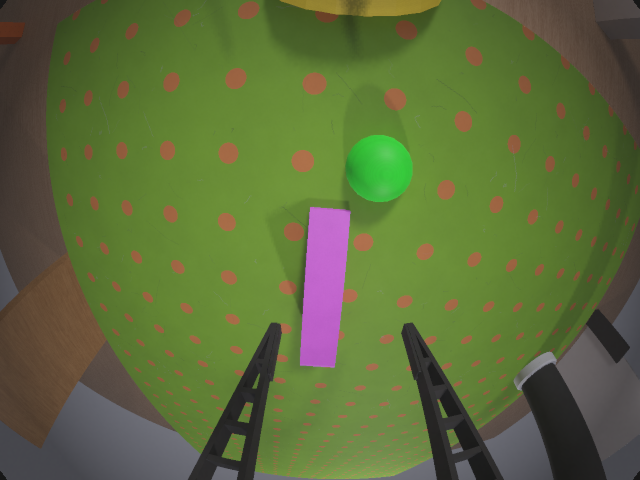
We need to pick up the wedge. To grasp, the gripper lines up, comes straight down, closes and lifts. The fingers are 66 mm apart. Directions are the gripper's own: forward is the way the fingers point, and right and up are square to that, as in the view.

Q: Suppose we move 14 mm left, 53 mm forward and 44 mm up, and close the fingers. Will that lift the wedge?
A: No.

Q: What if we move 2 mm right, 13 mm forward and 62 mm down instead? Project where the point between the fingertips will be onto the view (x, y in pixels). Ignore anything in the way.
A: (339, 371)

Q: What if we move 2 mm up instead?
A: (343, 326)
